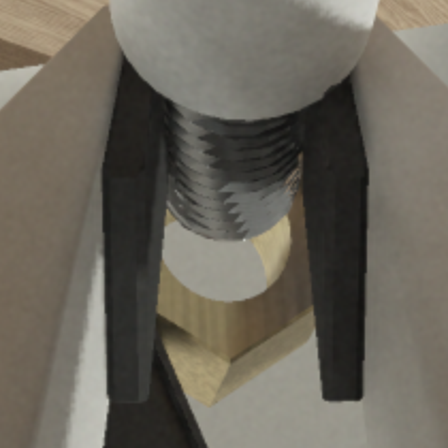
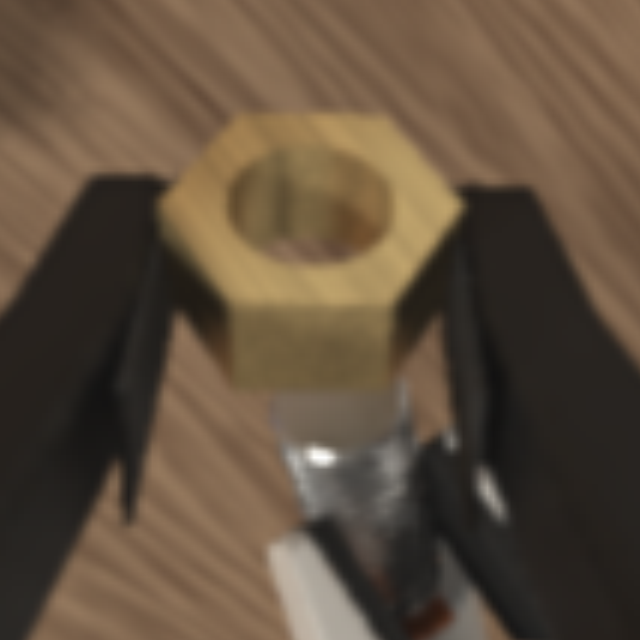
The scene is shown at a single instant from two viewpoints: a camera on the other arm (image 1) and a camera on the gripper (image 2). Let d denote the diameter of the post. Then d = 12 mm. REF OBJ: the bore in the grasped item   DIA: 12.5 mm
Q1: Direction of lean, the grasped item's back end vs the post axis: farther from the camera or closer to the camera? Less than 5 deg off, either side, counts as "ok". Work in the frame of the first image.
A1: closer
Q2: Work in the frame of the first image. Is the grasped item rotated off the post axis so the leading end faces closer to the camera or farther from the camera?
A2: farther
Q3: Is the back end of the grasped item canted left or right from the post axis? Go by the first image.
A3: left
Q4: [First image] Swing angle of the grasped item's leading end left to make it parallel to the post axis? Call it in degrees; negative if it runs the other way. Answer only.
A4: +9
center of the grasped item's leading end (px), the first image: (223, 229)
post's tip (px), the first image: (228, 170)
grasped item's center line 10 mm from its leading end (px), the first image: (204, 278)
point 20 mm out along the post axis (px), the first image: (222, 256)
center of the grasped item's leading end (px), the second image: (309, 295)
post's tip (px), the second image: (337, 400)
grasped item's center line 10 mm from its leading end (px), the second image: (311, 205)
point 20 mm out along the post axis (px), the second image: (293, 239)
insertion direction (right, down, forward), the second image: [0.16, 0.68, 0.72]
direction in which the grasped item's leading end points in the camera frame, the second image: [-0.03, 0.69, 0.72]
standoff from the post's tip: 0.0134 m
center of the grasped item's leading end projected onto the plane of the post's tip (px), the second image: (337, 399)
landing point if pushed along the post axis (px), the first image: (228, 169)
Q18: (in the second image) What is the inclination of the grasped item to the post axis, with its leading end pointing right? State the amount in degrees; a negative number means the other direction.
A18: -11
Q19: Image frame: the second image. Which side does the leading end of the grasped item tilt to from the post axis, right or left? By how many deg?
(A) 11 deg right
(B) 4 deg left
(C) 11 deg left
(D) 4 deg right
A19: C
